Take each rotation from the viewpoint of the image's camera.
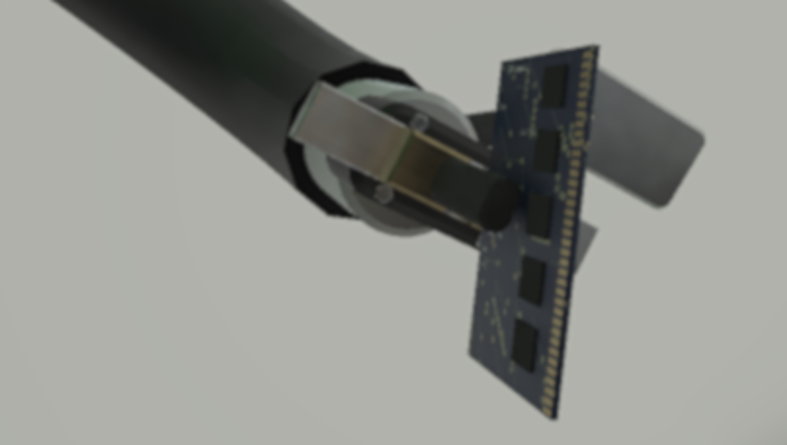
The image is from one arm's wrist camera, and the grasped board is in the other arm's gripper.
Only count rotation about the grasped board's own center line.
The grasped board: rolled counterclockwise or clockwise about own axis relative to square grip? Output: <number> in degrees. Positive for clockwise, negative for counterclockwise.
-20
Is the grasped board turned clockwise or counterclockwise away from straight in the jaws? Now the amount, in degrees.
20° counterclockwise
